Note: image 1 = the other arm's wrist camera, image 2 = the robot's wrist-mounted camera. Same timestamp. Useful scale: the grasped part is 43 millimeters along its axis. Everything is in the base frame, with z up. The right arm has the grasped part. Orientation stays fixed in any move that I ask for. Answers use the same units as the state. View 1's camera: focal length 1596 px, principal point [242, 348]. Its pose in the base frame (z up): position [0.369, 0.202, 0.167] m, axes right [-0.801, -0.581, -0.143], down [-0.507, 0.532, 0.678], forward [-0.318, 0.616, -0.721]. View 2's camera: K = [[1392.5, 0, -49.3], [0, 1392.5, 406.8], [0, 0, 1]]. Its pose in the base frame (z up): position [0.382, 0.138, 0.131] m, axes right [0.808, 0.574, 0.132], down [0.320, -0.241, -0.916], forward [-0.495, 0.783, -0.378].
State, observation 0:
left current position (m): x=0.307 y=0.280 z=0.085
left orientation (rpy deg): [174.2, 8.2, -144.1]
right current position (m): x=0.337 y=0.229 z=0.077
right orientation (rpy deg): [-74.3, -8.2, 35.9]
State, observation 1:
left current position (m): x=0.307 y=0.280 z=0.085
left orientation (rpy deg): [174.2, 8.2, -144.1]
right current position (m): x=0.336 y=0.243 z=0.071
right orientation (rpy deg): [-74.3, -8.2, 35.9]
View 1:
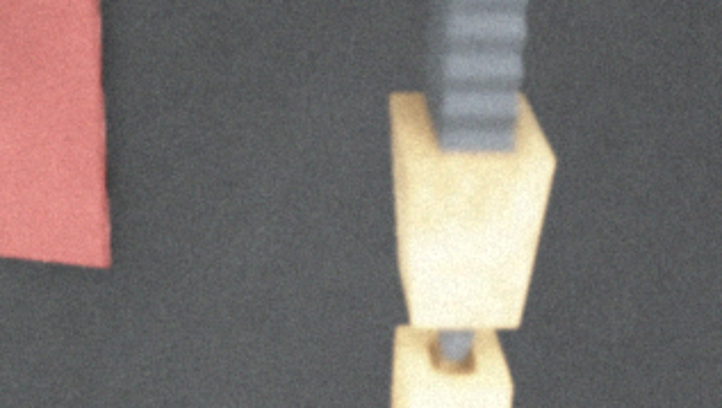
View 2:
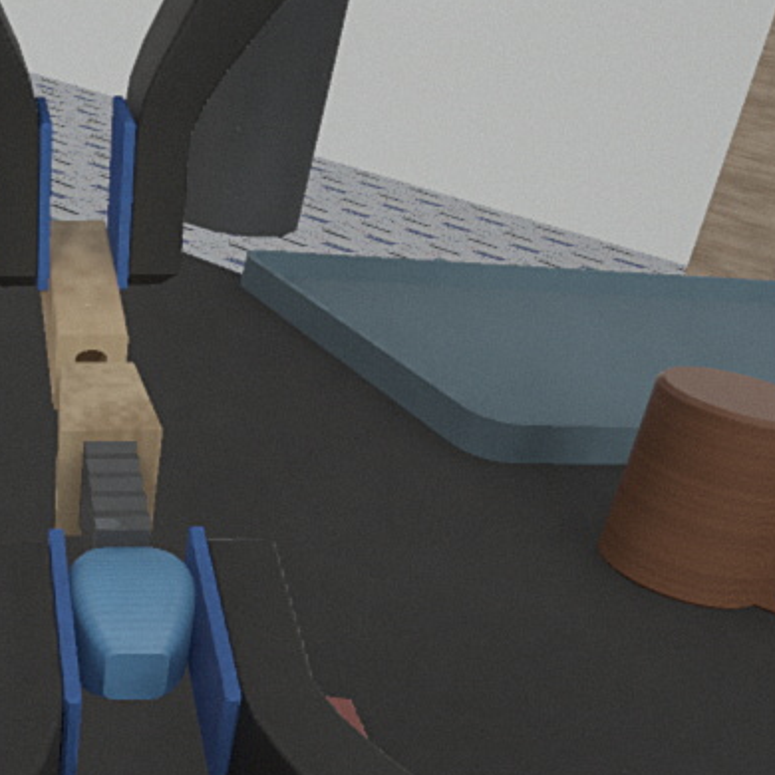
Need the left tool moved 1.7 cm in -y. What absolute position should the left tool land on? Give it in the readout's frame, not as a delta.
x=0.307 y=0.263 z=0.085
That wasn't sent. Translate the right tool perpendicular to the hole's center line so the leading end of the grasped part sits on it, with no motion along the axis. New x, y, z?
x=0.336 y=0.243 z=0.071
